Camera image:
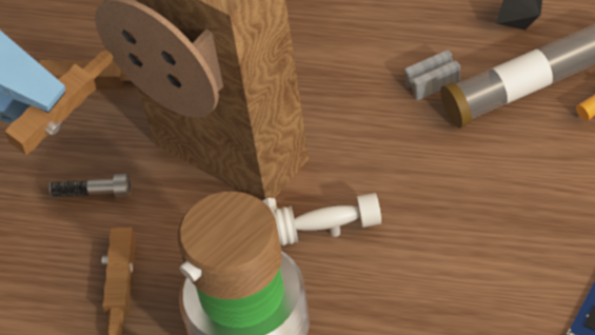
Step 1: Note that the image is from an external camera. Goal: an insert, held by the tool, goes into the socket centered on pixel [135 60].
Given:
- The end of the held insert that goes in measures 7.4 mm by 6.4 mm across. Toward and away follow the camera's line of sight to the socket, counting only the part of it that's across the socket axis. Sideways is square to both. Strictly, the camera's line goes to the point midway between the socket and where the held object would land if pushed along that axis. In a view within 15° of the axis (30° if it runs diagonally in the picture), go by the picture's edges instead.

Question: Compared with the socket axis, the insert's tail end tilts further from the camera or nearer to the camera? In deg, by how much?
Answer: further, 3°
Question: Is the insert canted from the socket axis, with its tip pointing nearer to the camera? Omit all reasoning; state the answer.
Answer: yes
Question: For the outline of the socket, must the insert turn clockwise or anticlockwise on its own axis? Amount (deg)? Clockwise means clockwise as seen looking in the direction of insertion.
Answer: Unclear from this view: probably between 3° clockwise and 27° anticlockwise. A closer look or another angle would help.
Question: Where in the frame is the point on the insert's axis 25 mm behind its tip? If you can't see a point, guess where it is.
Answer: (71, 90)
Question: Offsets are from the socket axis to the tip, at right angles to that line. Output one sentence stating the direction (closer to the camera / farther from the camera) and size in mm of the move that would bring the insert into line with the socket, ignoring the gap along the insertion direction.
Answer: Move it 7.1 mm closer to the camera.
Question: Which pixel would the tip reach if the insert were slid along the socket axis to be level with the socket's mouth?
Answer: (114, 48)
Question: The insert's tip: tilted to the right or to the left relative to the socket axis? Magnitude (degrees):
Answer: right, 1°
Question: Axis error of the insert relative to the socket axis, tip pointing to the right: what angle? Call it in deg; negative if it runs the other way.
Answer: 1
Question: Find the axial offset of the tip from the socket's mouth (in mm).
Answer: 3.8 mm
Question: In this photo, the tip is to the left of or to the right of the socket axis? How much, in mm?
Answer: left, 10.2 mm
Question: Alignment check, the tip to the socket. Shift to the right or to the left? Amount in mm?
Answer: right, 10.2 mm
